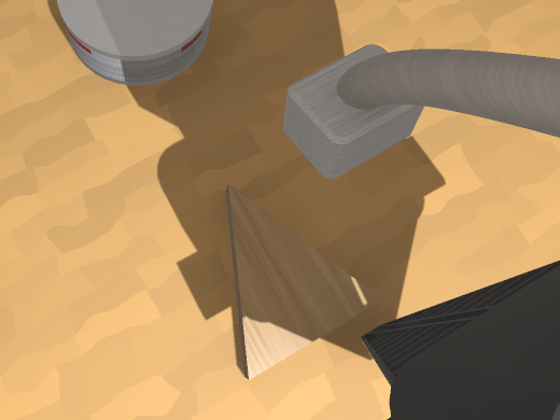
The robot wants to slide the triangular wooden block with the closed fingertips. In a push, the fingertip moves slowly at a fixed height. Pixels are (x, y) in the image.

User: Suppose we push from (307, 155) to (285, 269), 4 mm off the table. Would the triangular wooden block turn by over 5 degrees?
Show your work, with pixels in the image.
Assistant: In the image, it goes mostly down.
The center of mass is at (282, 284).
The push's line passes through the center of mass.
Pushing down, through the center of mass, slides it with almost no turn.
Answer: No.
